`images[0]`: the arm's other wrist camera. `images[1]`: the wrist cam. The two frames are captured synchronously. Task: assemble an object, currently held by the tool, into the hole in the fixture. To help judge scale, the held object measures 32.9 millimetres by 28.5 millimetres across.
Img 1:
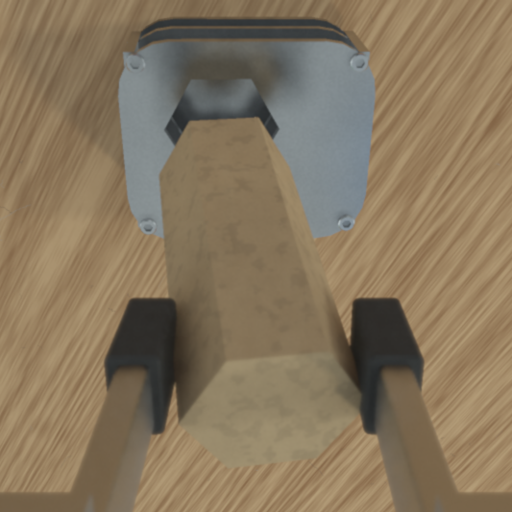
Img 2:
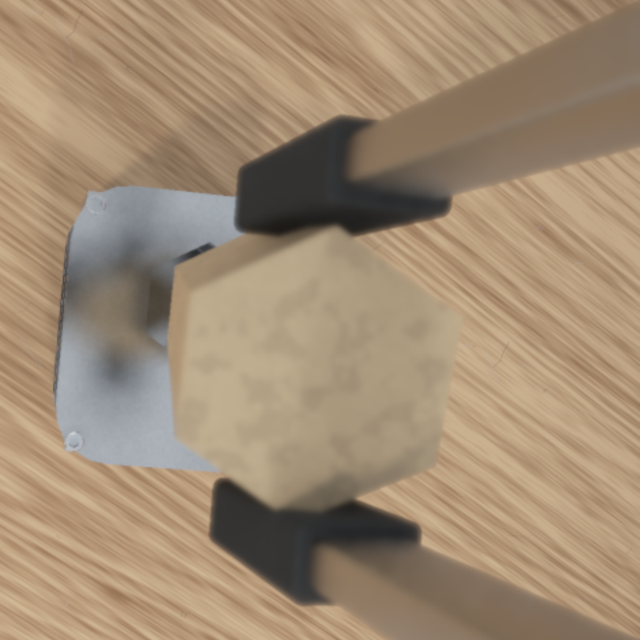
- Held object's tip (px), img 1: (224, 170)
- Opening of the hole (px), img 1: (222, 129)
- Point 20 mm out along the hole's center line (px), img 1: (223, 155)
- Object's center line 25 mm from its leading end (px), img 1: (237, 230)
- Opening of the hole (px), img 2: (202, 306)
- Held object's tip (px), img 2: (236, 310)
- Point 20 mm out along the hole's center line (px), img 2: (223, 308)
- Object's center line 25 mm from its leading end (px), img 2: (251, 323)
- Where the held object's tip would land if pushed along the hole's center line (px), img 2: (203, 306)
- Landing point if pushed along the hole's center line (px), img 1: (222, 129)
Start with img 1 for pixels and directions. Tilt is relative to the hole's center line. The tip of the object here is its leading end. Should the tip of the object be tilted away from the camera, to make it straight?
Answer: Yes
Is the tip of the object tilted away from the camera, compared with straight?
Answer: No
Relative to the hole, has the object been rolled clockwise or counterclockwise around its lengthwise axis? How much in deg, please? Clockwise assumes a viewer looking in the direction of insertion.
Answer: Counterclockwise, 0.5°
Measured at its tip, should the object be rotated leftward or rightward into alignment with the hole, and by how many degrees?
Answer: Rightward, 4.5°
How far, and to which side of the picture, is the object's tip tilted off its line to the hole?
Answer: 4.5° to the left
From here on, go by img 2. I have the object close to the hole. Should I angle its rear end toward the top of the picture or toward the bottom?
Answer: Top
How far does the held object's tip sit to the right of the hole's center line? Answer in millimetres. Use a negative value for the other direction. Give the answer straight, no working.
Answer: 0.0
